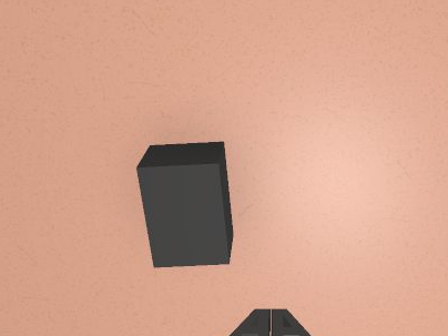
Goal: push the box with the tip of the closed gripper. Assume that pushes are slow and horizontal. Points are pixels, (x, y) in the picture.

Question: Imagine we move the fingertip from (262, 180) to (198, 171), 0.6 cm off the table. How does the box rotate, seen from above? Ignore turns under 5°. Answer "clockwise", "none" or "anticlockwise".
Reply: anticlockwise
